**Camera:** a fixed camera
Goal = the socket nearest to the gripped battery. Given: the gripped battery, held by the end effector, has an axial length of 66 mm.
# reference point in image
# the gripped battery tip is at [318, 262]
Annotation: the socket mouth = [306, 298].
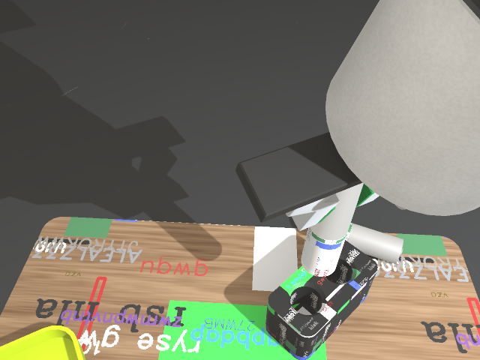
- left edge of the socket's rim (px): [290, 294]
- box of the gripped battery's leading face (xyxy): [300, 248, 336, 277]
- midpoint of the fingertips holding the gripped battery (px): [333, 206]
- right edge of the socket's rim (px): [322, 302]
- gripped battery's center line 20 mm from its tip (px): [325, 237]
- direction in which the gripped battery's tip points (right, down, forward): [-0.04, 0.72, 0.69]
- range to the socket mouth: 27.0 cm
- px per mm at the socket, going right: 1.7
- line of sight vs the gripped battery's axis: 38 degrees
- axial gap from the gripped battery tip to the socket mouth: 40.4 mm
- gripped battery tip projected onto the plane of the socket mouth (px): [309, 302]
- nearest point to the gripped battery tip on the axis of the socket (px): [315, 258]
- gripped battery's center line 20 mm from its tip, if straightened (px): [323, 238]
